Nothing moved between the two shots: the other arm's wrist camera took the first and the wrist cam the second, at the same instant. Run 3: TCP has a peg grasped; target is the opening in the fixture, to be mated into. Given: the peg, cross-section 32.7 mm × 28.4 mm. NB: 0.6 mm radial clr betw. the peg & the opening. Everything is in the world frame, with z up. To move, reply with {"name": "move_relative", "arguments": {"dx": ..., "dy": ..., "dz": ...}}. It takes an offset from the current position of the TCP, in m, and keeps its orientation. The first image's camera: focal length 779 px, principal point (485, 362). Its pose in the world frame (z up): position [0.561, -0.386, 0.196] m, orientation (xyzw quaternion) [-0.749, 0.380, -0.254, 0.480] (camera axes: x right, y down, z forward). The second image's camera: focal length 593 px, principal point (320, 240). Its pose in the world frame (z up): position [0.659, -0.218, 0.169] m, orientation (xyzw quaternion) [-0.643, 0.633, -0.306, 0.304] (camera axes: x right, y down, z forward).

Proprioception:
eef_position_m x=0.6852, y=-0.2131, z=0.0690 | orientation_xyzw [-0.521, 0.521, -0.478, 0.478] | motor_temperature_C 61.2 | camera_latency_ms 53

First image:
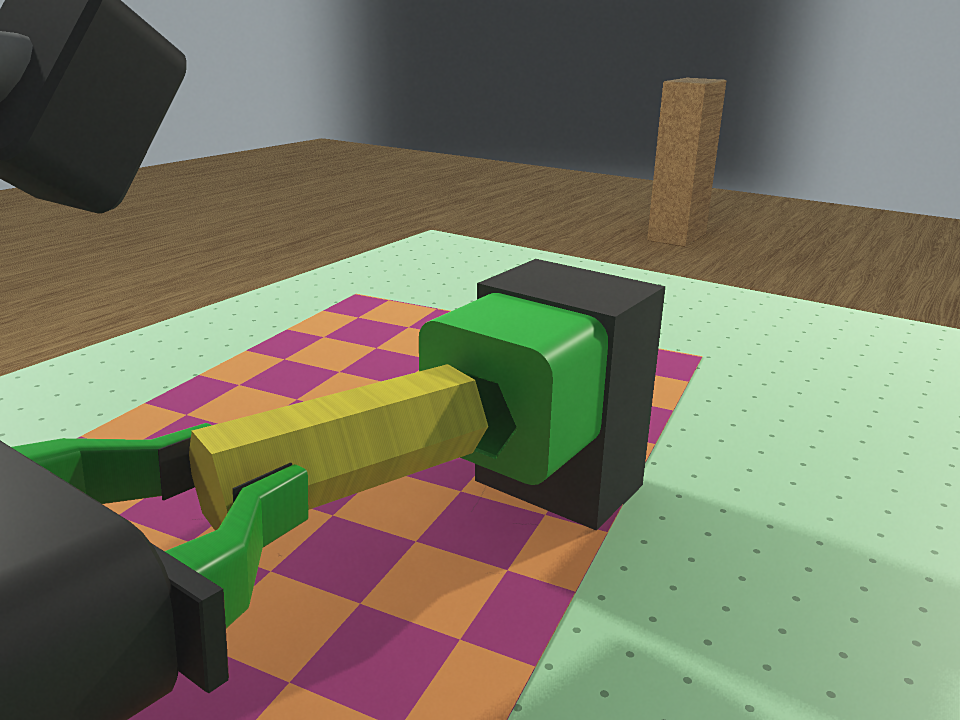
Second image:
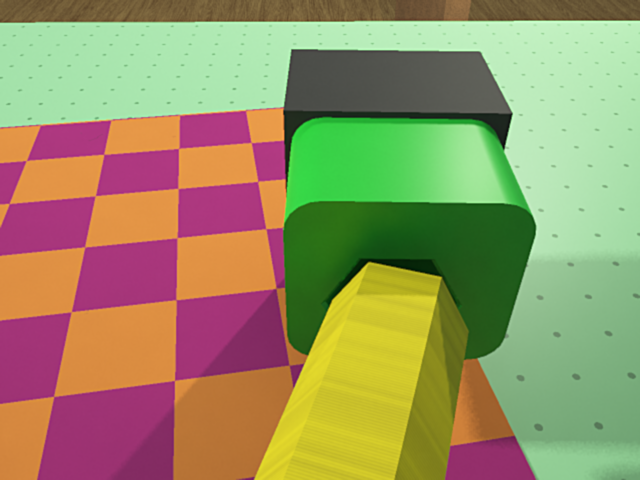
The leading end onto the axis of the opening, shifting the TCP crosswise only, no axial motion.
{"name": "move_relative", "arguments": {"dx": 0.0000, "dy": 0.0003, "dz": -0.0069}}
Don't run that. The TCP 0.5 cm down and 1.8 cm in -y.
{"name": "move_relative", "arguments": {"dx": 0.0000, "dy": -0.0180, "dz": -0.0050}}
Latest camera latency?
53 ms
